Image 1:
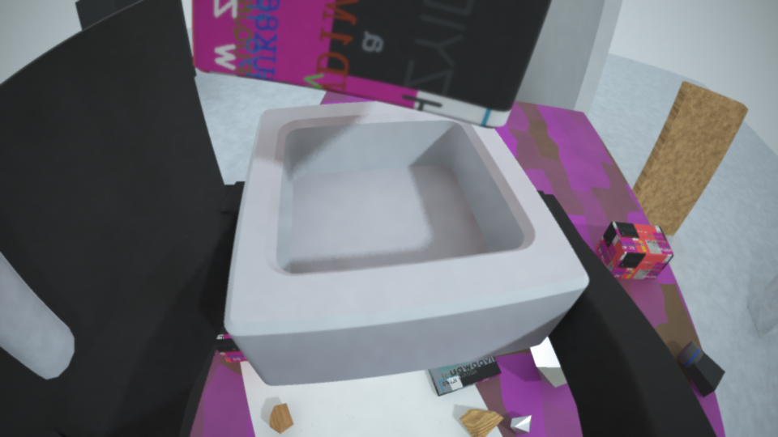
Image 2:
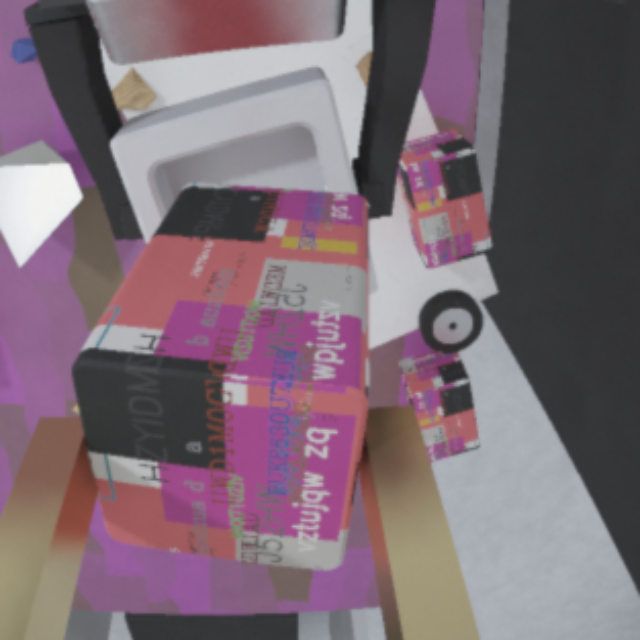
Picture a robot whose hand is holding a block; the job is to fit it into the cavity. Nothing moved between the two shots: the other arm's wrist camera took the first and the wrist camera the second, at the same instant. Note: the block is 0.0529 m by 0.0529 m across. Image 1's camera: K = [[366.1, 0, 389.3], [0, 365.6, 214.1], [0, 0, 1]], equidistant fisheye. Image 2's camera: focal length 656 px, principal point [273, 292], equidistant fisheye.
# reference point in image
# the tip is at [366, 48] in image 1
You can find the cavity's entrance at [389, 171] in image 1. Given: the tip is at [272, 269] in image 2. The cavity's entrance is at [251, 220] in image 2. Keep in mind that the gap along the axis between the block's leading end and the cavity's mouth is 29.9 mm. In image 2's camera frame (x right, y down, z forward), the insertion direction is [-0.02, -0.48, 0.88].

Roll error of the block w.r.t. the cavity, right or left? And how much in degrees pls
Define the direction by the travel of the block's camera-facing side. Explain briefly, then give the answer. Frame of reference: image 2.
Across its tip, its midline runs from [188, 262] to [358, 277]
Matched to the cavity, that would run from [192, 284] to [357, 254]
So it's rolled about 17° right
Answer: 17° right
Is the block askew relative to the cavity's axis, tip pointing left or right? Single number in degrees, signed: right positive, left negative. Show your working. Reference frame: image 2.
Tip at [272, 269]
50 mm back along its center line: [244, 374]
If it were straight, that would be at [276, 367]
The difference has a component of 31.3 px left
At about 4.34 px/mm, that's 31.3 / 4.34 = 7.2 mm
Its back end leans asin(7.2 / 50) = 8° that way, so its tip points right
Answer: 8
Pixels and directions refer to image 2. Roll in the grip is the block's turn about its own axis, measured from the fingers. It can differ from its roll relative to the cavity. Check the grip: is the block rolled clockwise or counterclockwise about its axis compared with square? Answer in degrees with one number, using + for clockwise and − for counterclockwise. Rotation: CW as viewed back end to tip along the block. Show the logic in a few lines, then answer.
Across its tip, its midline runs from [188, 262] to [358, 277]
Square in the fingers, that would run from [188, 267] to [359, 272]
So it's rolled about 4° clockwise
Answer: 4
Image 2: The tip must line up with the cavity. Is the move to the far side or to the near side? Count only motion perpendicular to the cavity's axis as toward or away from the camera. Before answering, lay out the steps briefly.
Image 2: tip at [272, 269], cavity at [251, 220]
Image 1: tip at [366, 48], cavity at [389, 171]
Let g be the gap along the axis, d the offset away from image 2's camera, and s the offset to the right in image 2
s ≈ 6.4 mm
In image 2 it looks 14.2 mm out along the axis: 0.38 g + 0.92 d - 0.04 s = 14.2
In image 1 it looks 25.9 mm out along the axis: 0.79 g + 0.61 d + 0.04 s = 25.9
Solving: g = 29.8 mm, d = 3.4 mm
Answer: Near side
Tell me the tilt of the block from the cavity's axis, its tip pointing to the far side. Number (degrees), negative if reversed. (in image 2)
-3
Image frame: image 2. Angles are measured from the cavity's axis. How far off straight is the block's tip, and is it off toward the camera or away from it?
3°, toward the camera
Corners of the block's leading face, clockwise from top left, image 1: [192, 71], [294, 10], [473, 46], [501, 132]
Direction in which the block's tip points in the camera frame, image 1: [-0.19, 0.72, 0.67]
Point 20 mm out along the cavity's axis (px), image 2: [250, 245]
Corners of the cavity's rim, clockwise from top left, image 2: [149, 168], [310, 124], [347, 271], [199, 307]
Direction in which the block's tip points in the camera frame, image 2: [0.12, -0.52, 0.85]
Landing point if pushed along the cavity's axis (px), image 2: [270, 229]
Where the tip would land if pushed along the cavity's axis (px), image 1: [365, 160]
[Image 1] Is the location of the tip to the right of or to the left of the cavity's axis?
Left
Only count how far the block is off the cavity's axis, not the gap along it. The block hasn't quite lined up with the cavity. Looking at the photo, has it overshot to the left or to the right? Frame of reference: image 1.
It has overshot to the left.
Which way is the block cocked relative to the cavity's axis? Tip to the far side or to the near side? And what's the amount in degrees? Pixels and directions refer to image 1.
2° to the near side
